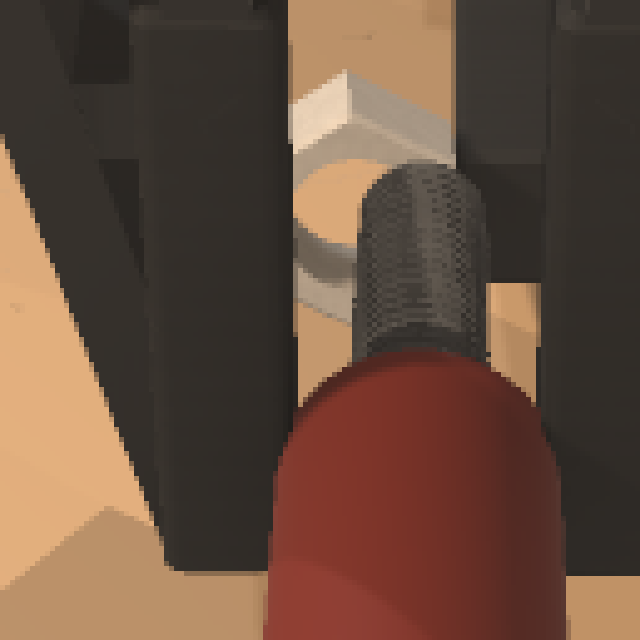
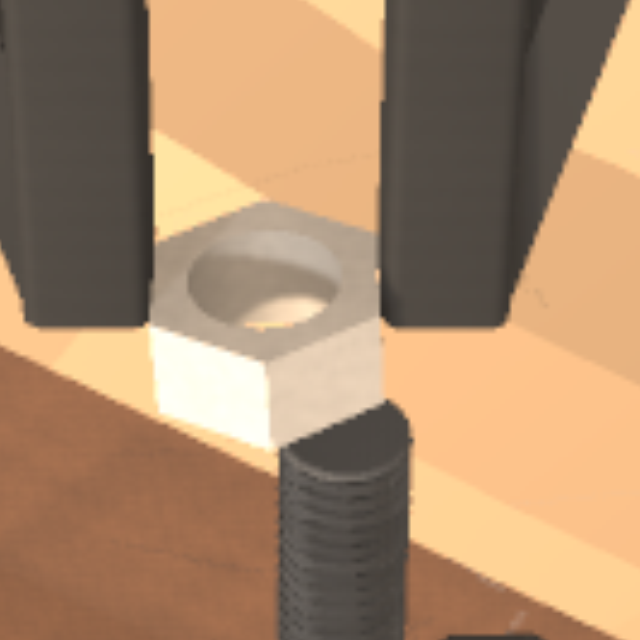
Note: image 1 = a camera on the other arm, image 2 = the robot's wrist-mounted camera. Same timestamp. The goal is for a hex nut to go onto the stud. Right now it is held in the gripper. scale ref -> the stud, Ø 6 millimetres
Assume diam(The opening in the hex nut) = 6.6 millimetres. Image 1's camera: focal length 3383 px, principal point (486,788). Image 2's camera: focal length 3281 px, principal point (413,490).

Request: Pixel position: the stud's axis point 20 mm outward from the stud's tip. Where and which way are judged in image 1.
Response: (425,40)
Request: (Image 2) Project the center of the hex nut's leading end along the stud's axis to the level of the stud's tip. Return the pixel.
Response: (271,407)
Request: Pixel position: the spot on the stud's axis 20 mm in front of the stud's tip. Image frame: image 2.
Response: (353,60)
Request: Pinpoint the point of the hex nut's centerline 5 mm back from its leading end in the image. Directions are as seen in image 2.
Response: (264,280)
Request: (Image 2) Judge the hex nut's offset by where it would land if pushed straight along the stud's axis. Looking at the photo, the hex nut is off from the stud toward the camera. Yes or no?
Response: No
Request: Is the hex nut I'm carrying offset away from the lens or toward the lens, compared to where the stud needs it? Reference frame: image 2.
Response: It's offset away from the lens.
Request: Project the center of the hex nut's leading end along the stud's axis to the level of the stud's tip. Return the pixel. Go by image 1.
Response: (353,247)
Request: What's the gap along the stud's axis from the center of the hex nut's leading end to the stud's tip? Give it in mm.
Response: 2.2 mm
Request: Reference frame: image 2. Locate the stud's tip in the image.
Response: (345,430)
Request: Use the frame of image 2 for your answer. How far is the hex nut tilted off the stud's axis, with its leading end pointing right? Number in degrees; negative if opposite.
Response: 3
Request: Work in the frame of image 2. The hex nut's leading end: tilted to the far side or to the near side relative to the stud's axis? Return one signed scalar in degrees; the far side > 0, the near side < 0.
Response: -2
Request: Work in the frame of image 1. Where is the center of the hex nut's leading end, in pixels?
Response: (355,225)
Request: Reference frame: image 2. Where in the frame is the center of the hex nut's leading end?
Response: (271,370)
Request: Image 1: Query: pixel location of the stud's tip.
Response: (422,217)
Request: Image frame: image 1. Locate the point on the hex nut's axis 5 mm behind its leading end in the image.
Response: (351,182)
